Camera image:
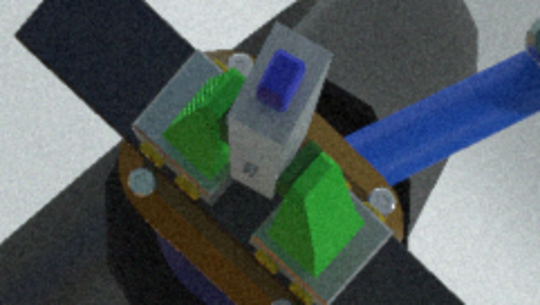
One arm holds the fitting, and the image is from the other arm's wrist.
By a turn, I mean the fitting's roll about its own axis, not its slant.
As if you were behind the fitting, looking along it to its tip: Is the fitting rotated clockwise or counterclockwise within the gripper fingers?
clockwise

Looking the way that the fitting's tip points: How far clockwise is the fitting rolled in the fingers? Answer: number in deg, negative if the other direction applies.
14

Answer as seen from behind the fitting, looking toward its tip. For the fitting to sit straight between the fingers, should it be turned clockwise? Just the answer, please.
no

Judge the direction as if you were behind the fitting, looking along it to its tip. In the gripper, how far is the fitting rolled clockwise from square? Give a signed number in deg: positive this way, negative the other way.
14
